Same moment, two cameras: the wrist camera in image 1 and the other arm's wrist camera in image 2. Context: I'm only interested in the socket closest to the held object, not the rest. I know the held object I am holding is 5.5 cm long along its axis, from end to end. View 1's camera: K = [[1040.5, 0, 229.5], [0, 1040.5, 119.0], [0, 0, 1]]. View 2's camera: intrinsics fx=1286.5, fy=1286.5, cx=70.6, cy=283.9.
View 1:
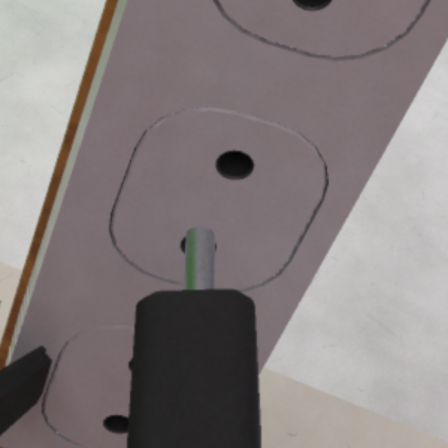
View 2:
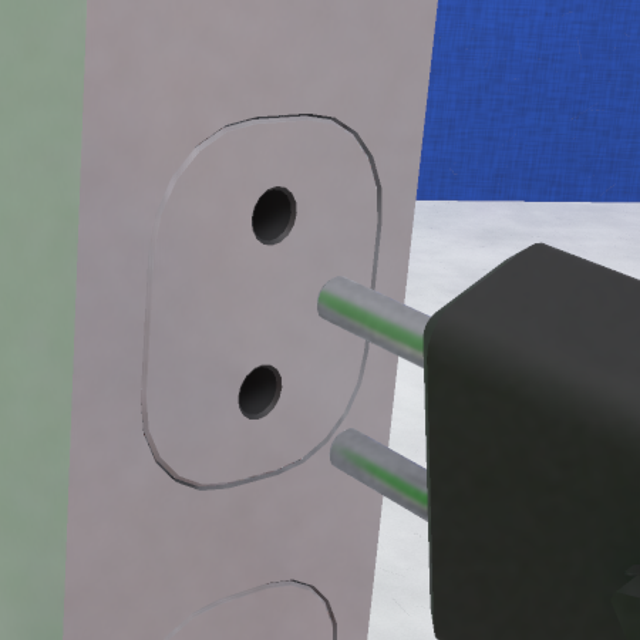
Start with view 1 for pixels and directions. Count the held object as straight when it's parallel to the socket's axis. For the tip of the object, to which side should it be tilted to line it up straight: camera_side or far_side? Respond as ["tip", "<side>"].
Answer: ["tip", "far_side"]
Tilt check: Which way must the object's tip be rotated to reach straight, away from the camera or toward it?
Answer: The tip must be rotated 9° away from the camera.
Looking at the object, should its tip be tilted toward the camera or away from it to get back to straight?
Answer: away
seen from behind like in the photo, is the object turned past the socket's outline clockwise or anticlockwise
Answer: anticlockwise
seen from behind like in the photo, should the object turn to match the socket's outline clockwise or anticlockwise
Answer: clockwise
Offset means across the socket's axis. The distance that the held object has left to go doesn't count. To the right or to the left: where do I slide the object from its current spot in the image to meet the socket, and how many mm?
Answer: To the right, 1.1 mm
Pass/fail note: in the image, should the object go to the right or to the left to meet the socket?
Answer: To the right
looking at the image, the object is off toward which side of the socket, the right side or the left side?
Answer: the left side
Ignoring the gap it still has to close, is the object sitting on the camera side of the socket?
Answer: No
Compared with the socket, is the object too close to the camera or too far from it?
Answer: Too far
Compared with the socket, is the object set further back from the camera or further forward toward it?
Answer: Further back
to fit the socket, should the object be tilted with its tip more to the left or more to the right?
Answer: right
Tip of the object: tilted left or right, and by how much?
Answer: Left by 3°
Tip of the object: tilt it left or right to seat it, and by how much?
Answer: Right by 3°
